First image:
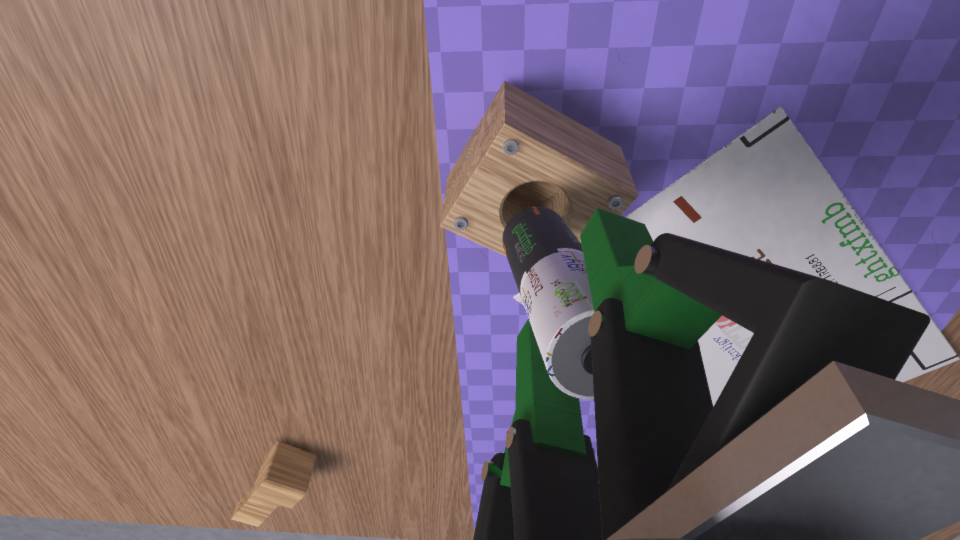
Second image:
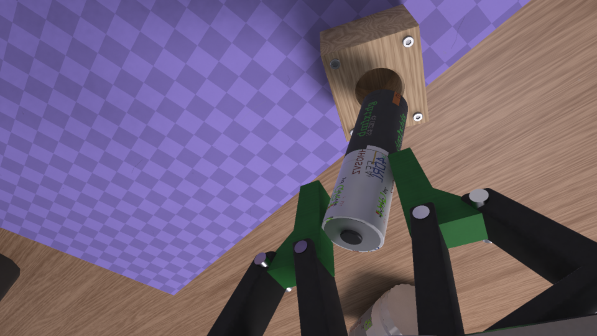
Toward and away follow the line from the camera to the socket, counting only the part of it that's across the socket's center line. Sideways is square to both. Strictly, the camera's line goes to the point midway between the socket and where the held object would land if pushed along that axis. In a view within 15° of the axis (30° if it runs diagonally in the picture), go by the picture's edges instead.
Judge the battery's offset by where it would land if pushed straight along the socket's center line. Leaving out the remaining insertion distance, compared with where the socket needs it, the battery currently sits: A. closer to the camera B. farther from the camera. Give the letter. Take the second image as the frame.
B

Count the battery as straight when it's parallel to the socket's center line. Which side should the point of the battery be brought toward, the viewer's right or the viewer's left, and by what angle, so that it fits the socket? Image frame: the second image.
The viewer's left, 18.6°
